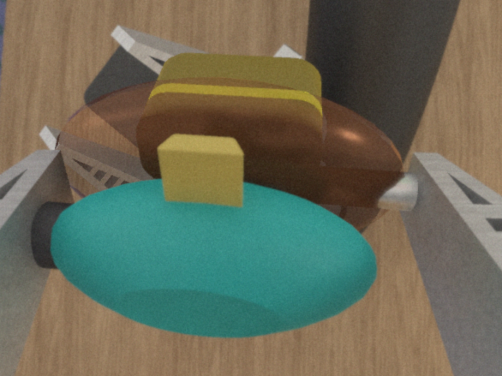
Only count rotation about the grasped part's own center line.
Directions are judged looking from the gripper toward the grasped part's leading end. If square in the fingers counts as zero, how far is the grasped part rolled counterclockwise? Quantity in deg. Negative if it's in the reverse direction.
0
